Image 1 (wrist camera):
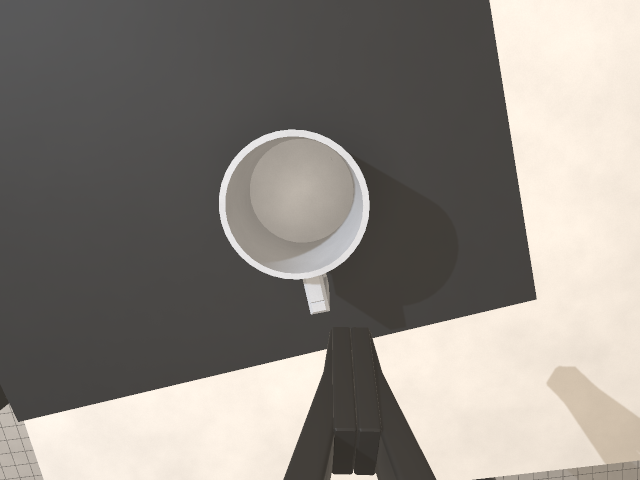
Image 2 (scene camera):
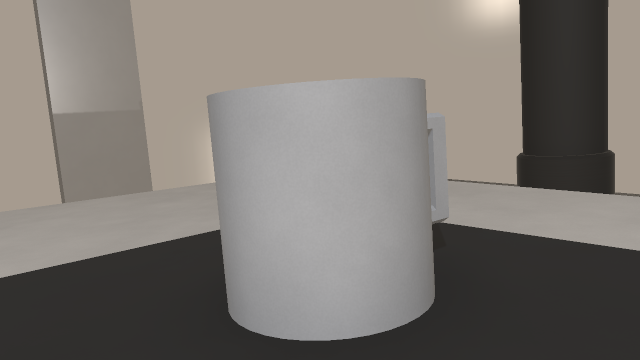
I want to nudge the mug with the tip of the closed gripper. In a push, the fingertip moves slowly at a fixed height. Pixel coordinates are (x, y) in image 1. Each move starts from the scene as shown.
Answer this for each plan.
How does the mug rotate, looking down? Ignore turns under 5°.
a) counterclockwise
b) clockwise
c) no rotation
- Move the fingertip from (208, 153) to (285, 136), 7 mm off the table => b
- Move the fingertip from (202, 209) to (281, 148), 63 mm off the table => b
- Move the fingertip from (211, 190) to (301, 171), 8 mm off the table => b
